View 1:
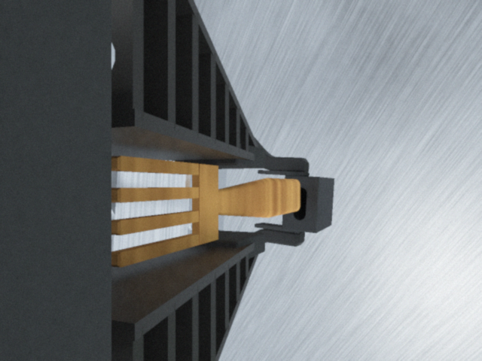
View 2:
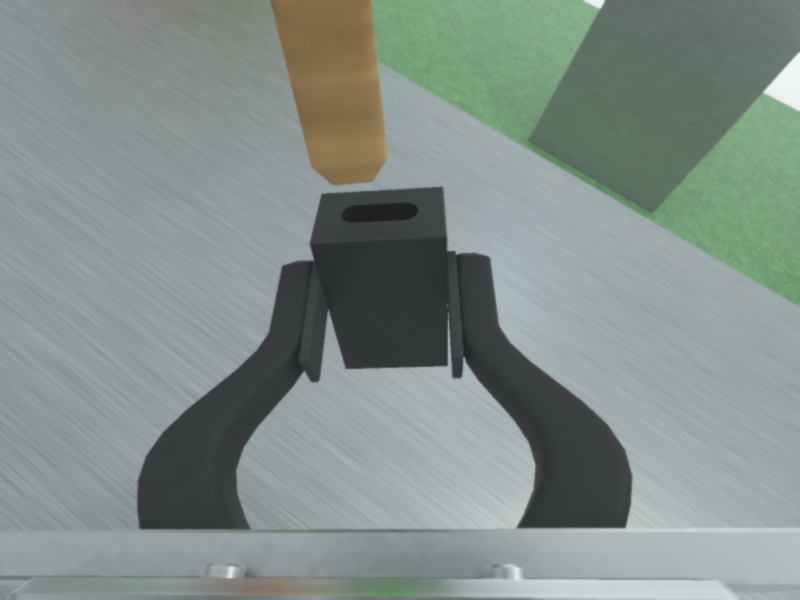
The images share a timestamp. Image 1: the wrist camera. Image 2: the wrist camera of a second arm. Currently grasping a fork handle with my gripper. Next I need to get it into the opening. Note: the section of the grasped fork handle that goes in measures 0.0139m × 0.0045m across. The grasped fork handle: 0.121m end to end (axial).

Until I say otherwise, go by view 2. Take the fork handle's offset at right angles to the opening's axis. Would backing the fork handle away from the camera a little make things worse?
Yes

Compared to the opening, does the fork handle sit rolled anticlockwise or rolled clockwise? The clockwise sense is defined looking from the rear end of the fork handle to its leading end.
anticlockwise

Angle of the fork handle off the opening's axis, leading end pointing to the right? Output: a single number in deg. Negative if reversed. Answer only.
0
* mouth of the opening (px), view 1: [300, 203]
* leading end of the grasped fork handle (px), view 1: [297, 195]
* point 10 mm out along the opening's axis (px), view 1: [294, 204]
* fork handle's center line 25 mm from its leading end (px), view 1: [281, 196]
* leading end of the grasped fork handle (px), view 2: [352, 179]
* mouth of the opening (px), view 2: [379, 212]
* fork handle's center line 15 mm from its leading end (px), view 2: [338, 98]
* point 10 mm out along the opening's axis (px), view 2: [373, 166]
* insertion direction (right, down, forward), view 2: [0.08, 0.68, 0.73]
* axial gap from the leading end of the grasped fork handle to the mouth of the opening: 0.007 m
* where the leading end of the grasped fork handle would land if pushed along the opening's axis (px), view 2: [358, 212]
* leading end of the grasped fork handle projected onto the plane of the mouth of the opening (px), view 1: [301, 194]
